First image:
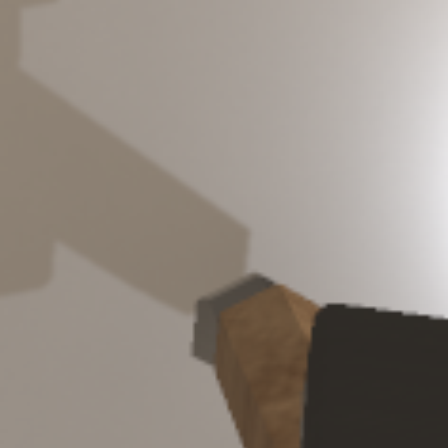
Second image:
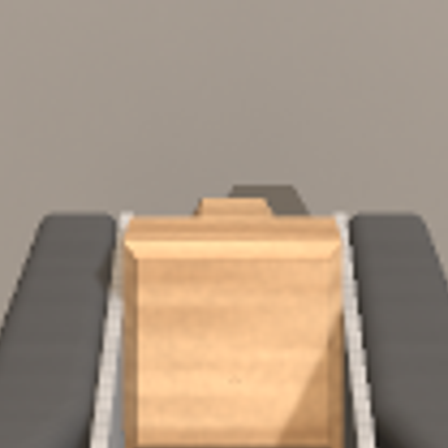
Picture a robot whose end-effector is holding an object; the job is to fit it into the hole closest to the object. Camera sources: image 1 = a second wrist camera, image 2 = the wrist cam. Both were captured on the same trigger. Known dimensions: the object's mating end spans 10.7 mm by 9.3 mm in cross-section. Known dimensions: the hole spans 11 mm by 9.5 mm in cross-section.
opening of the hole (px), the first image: (247, 327)
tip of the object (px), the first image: (271, 340)
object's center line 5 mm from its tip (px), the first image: (286, 373)
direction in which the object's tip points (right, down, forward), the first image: [-0.28, -0.63, 0.72]
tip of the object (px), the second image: (232, 250)
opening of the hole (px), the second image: (263, 237)
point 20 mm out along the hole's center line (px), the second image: (267, 283)
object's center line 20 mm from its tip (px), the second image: (232, 300)
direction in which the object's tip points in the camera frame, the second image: [0.00, -0.07, 1.00]
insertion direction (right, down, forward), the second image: [0.00, -0.07, 1.00]
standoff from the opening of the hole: 6.8 mm
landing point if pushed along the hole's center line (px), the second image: (232, 236)
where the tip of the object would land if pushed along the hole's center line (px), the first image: (252, 298)
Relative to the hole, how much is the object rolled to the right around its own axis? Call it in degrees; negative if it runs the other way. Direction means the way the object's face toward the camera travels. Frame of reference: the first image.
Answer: 0
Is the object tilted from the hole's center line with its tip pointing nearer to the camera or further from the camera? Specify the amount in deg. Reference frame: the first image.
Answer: 0°
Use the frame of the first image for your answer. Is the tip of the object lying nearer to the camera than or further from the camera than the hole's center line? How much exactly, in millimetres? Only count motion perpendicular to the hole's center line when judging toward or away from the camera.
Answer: nearer, 2.4 mm
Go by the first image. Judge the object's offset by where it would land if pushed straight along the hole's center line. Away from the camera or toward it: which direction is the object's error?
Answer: Toward the camera.
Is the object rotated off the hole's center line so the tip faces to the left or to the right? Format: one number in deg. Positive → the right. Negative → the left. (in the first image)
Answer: 0
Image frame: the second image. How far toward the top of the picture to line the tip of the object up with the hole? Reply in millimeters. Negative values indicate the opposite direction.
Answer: -0.1
